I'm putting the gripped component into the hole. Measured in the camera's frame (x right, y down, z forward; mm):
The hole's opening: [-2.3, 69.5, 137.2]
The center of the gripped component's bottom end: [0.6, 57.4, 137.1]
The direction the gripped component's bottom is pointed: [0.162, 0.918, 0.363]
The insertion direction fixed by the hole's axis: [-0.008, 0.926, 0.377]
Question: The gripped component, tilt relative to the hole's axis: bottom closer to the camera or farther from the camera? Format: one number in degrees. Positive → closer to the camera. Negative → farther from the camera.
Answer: 0.6
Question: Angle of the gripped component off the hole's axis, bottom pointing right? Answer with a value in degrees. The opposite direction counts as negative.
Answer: 9.8
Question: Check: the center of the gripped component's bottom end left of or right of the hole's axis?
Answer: right
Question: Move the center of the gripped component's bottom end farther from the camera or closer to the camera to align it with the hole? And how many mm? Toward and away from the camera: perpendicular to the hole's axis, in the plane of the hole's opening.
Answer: 4.5 mm closer
